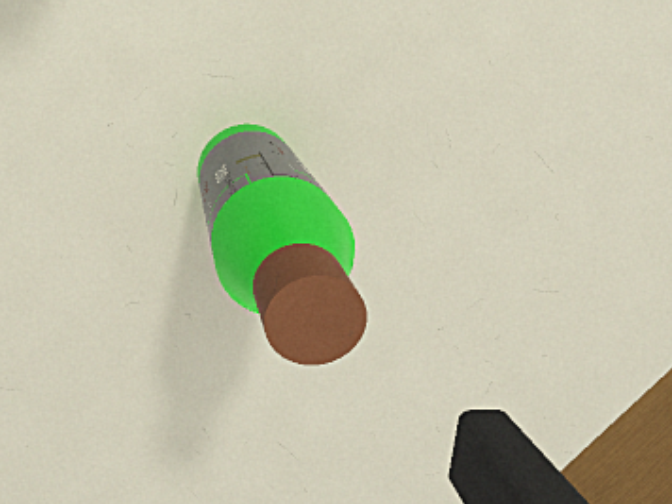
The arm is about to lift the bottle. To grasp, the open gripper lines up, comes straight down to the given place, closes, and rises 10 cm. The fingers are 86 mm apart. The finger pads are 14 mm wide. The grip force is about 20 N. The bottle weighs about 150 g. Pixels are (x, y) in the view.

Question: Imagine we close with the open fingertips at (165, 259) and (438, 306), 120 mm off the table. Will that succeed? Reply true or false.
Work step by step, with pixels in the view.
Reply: Way in: clear.
The fingers overlap it by 21 mm from their tips.
Width at the pads: 27 mm
Once gripped, the pads press on it head-on.
Weight: about 150 g
Center of mass: (265, 215), 1 mm horizontally from the middle of where it's gripped
The pads can hold that.
Answer: true
